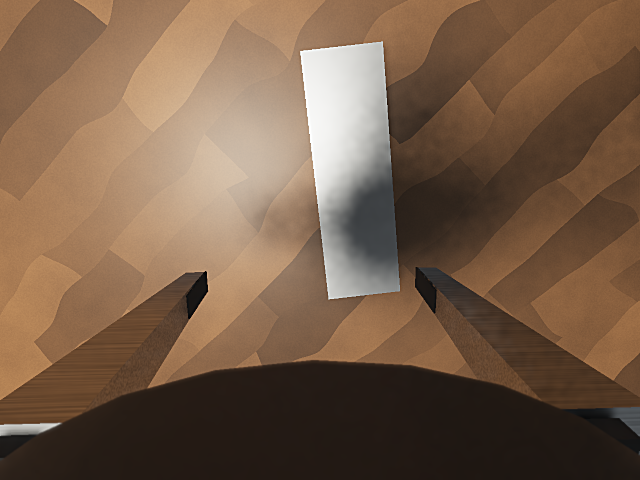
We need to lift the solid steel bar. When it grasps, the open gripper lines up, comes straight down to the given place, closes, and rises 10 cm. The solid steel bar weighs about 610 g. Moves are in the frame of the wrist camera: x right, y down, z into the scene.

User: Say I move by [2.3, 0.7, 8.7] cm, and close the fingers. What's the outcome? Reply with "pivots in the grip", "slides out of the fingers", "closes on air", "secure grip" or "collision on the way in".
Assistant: pivots in the grip

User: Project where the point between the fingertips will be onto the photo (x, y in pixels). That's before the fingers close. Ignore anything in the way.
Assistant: [353, 276]
